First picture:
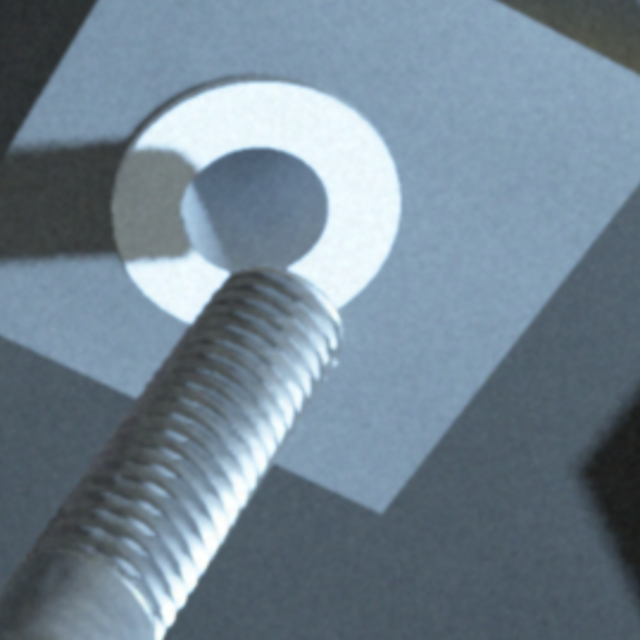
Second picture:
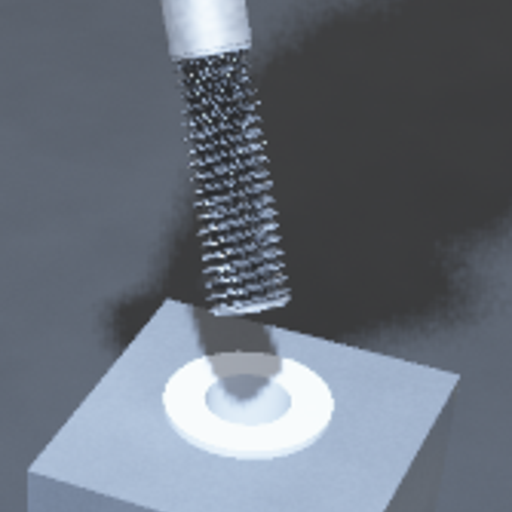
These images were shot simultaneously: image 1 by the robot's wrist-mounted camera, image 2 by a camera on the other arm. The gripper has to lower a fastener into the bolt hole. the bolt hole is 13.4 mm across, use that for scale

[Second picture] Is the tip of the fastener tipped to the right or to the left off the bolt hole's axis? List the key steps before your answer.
Tip at x=250, y=307
30 mm back along its center line: x=218, y=101
If it were straight, that would be at x=266, y=121
The difference has a component of 50.5 px to the left
At about 7.2 px/mm, that's 50.5 / 7.2 = 7.0 mm
Its back end leans asin(7.0 / 30) = 13° that way, so its tip points to the right
Answer: right
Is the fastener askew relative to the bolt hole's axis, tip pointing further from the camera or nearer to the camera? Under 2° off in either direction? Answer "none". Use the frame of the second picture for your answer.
nearer
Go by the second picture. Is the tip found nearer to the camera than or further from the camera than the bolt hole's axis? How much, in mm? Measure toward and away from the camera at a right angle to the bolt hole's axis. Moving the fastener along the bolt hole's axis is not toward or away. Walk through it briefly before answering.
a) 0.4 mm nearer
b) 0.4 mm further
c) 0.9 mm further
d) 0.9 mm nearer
The second picture: tip at x=250, y=307, bolt hole at x=248, y=399
The first picture: tip at x=280, y=317, bolt hole at x=255, y=212
Let g be the gap along the axis, d the offset away from the second picture's camera, and s the offset to the right in the second picture
s ≈ -0.7 mm
In the second picture it looks 13.5 mm out along the axis: 0.81 g + 0.59 d = 13.5
In the first picture it looks 0.6 mm across the axis (right is positive): -0.93 d + 0.36 s = 0.6
Solving: g = 17.3 mm, d = -0.9 mm
Answer: d
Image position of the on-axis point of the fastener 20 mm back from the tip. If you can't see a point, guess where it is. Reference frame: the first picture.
x=181, y=465
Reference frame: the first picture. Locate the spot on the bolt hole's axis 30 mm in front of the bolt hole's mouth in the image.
x=286, y=389
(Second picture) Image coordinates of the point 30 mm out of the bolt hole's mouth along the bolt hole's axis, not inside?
x=262, y=229
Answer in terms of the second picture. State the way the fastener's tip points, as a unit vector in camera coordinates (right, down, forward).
[0.19, 0.95, 0.24]
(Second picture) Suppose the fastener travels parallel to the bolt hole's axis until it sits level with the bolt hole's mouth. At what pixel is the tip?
x=242, y=402
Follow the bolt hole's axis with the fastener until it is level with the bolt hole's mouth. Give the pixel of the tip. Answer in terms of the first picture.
x=263, y=220
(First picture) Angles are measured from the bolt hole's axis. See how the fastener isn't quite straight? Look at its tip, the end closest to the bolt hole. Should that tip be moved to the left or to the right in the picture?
Left
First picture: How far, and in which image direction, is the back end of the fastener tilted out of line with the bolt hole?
29° to the left
